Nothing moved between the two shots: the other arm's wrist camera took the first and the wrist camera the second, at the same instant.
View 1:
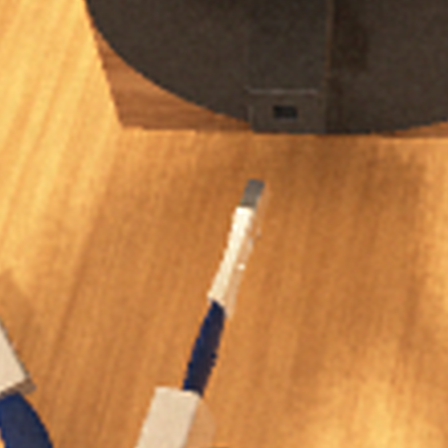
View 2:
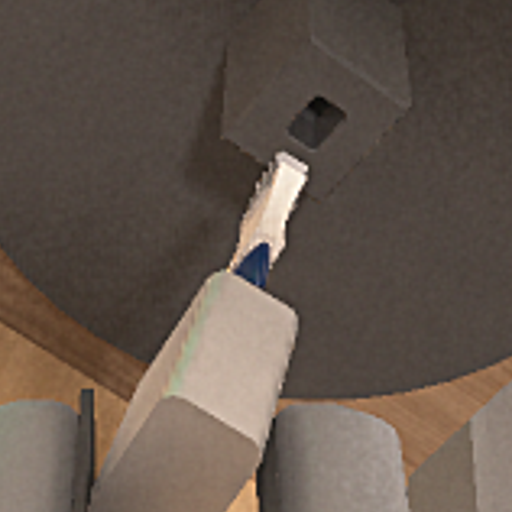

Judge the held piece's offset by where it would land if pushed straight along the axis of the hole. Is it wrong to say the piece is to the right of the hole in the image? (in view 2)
Yes
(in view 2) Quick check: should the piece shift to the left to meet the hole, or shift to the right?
It should shift to the right.
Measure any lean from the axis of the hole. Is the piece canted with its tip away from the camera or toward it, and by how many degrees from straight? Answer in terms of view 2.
Tip away from the camera, 10°
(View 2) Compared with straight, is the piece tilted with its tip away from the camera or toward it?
It's tilted with its tip away from the camera.
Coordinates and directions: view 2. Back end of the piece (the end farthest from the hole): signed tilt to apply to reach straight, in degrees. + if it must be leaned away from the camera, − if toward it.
10°
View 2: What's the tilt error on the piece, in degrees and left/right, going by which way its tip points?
6° right
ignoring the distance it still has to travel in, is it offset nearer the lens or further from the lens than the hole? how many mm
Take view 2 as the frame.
nearer the lens, 1 mm
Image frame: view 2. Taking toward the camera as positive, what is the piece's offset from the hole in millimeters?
1 mm
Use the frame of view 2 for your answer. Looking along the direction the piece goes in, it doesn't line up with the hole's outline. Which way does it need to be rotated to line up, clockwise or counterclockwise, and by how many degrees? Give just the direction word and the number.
clockwise 7
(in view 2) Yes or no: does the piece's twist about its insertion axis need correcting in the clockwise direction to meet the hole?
Yes
